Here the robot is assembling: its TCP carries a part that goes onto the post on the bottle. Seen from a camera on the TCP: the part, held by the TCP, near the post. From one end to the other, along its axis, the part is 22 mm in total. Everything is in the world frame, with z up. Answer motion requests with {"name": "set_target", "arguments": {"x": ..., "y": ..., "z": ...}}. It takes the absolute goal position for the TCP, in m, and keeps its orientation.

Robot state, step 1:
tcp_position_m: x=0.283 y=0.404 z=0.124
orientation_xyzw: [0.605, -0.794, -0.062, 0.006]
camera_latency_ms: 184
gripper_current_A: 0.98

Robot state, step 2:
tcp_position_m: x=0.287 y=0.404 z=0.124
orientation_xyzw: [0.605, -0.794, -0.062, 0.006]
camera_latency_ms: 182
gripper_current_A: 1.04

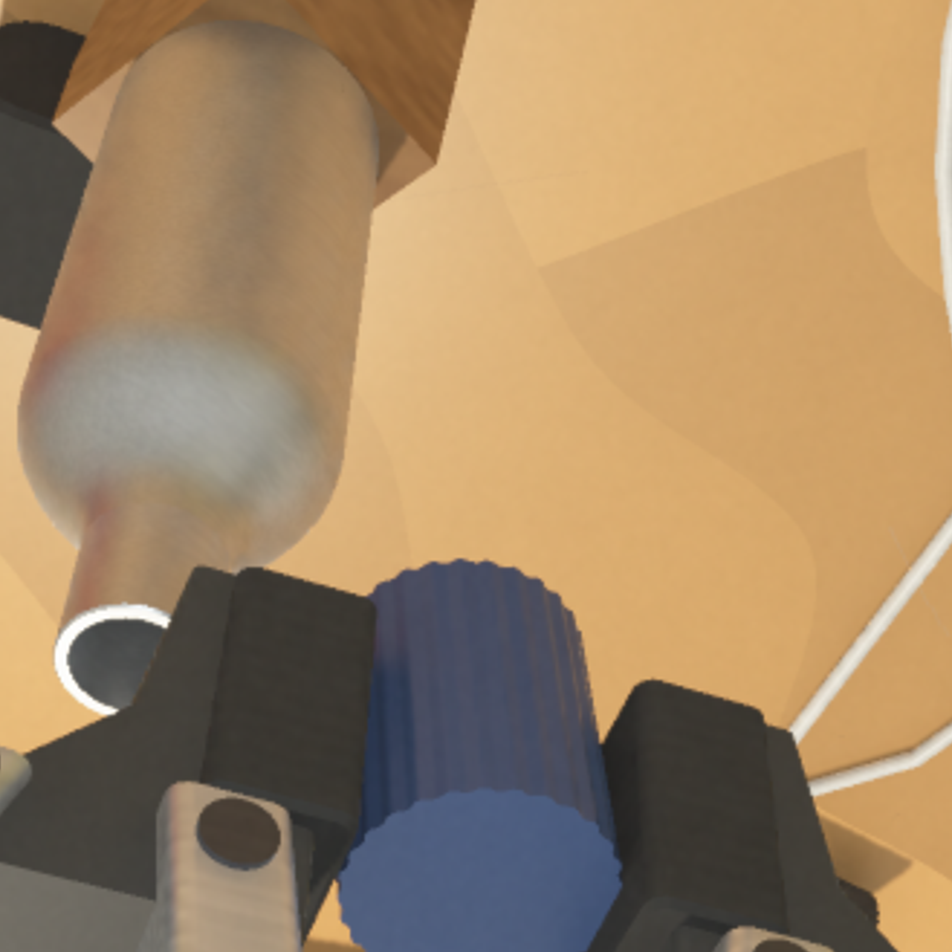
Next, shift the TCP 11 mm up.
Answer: {"name": "set_target", "arguments": {"x": 0.287, "y": 0.404, "z": 0.135}}

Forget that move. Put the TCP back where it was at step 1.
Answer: {"name": "set_target", "arguments": {"x": 0.283, "y": 0.404, "z": 0.124}}
